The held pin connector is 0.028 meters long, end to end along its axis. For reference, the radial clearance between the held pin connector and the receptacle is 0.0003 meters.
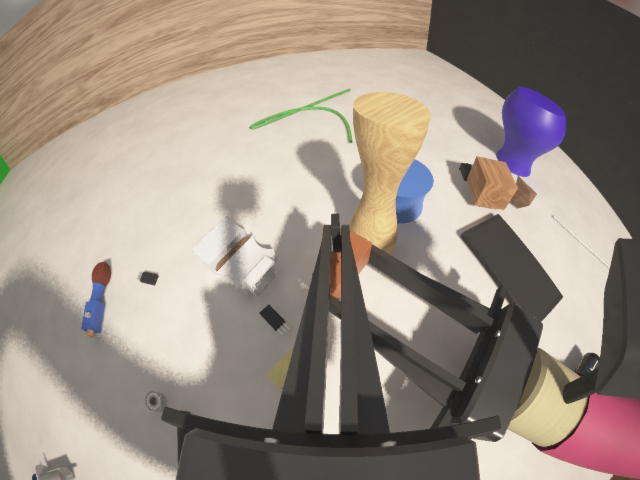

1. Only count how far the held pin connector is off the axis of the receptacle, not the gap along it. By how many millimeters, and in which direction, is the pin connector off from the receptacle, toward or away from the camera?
1.3 mm away from the camera
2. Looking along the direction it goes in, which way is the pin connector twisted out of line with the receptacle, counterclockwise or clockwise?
It's twisted 36° counterclockwise out of line.
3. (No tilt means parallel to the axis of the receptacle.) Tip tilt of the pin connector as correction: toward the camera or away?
As correction, the tip should be tilted 9° away from the camera.
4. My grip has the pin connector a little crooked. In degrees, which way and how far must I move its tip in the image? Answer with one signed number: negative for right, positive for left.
4°
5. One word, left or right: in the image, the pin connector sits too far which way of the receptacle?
left
